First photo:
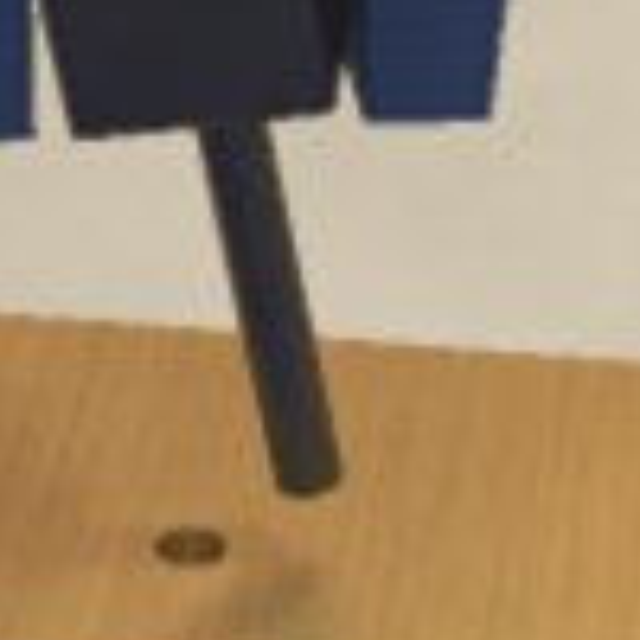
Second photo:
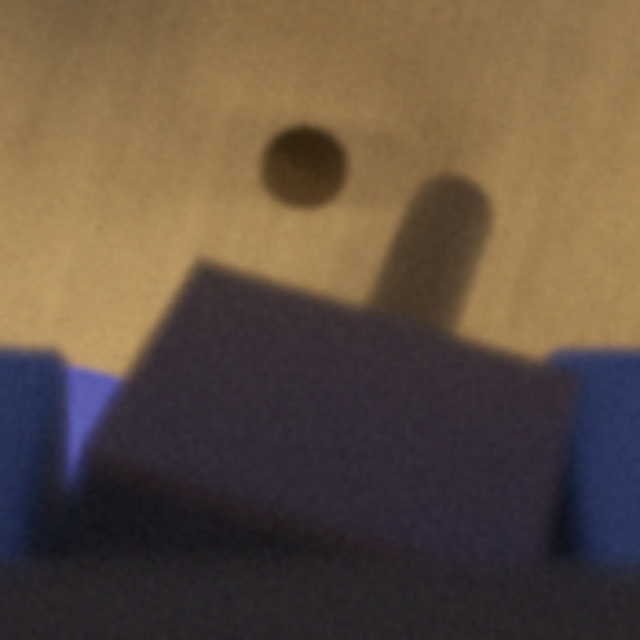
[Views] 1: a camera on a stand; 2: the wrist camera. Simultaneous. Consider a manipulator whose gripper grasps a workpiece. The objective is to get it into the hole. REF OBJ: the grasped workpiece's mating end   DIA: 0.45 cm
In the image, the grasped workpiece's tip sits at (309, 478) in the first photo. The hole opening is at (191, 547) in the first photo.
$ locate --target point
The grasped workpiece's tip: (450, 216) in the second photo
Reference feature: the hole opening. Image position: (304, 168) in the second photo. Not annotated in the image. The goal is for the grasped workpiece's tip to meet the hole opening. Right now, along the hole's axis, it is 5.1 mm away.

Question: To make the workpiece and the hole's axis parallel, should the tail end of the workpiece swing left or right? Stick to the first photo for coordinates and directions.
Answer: right
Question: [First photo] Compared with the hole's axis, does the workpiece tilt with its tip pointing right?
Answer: yes
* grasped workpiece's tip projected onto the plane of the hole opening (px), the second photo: (445, 181)
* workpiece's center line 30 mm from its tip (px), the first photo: (218, 62)
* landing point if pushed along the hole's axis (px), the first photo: (308, 546)
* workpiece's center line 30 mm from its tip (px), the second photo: (343, 487)
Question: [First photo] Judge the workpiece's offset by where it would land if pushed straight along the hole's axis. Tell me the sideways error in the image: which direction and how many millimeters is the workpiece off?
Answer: Right, 7 mm
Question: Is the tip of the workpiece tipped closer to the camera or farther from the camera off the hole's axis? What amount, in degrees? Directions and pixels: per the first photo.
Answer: farther, 2 degrees
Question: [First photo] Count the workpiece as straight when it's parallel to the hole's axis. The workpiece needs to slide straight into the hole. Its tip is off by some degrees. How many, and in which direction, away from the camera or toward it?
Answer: 2 degrees, away from the camera.
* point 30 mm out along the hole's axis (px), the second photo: (302, 411)
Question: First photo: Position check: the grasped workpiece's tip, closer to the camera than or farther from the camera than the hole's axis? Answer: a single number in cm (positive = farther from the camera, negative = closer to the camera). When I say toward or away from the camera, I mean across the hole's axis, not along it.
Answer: 0.0
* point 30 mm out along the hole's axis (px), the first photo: (188, 123)
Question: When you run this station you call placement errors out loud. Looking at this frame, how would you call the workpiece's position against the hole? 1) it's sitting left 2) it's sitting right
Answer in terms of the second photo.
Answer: 2
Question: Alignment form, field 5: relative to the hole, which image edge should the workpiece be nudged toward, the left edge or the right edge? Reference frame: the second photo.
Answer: Left edge
